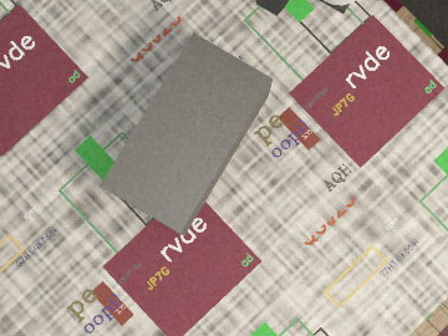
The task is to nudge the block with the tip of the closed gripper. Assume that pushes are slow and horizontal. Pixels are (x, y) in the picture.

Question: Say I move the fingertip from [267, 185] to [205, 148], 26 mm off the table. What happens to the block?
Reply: It slides along with almost no turn.
